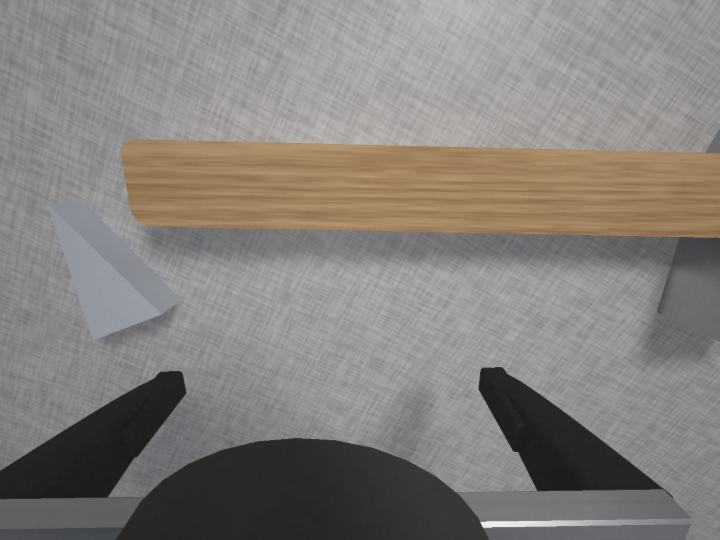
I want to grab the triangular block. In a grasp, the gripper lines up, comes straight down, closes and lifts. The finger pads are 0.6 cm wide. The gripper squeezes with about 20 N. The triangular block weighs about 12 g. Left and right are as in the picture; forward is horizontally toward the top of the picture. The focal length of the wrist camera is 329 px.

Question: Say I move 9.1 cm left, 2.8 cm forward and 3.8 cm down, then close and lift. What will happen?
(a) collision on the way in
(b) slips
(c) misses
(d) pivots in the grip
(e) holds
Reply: e
